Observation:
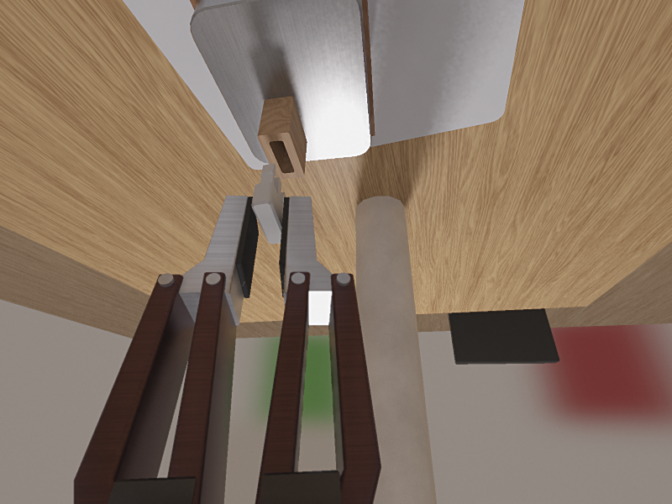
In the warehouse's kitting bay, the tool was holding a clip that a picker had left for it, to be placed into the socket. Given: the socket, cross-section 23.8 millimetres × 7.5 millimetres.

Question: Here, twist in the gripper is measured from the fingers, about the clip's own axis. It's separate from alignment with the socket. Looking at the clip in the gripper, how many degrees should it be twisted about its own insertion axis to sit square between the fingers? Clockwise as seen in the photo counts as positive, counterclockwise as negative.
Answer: 12°
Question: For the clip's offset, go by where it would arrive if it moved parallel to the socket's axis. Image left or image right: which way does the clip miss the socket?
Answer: Image left
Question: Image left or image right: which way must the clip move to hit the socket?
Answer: Image right
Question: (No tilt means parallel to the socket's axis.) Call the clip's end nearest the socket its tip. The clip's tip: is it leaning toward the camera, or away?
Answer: away
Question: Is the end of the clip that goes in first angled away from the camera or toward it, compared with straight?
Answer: away
